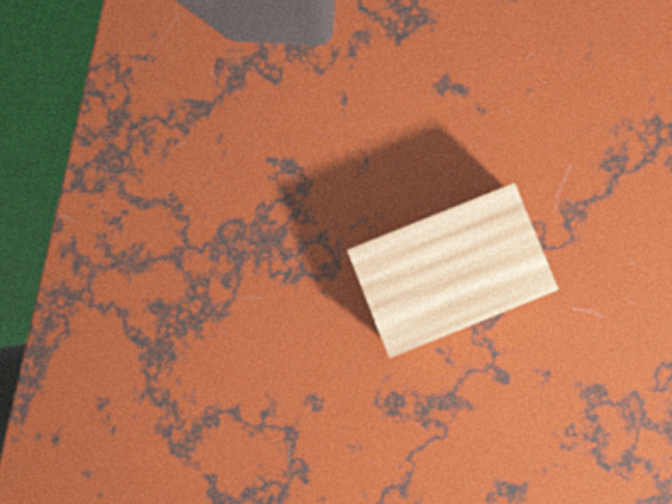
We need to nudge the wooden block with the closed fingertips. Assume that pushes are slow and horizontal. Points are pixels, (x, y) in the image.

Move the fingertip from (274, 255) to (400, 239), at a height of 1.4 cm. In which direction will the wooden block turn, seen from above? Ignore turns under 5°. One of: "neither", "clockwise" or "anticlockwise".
clockwise
